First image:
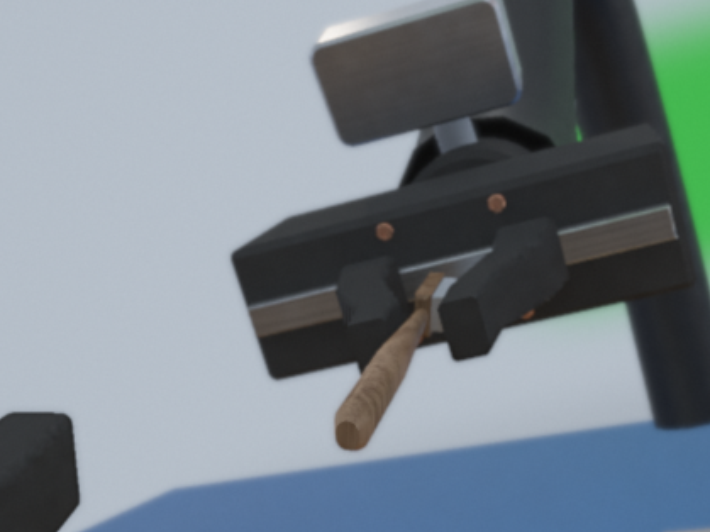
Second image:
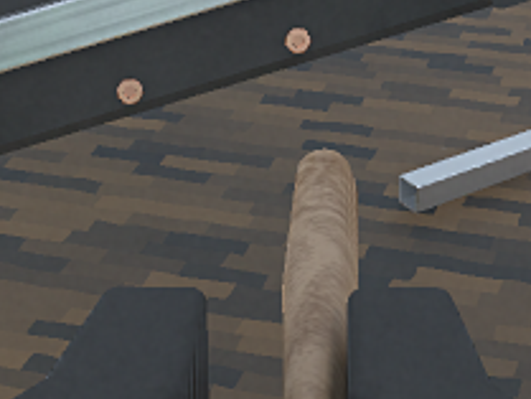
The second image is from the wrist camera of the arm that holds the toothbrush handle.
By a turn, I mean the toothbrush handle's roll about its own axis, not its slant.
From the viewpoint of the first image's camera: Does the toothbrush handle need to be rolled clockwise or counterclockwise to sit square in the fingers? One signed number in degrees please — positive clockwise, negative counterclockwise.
-18
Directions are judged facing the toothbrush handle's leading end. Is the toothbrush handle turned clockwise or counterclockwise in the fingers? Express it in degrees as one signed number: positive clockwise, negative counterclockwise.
18
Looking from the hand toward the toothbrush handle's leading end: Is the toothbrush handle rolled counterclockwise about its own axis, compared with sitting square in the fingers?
Yes
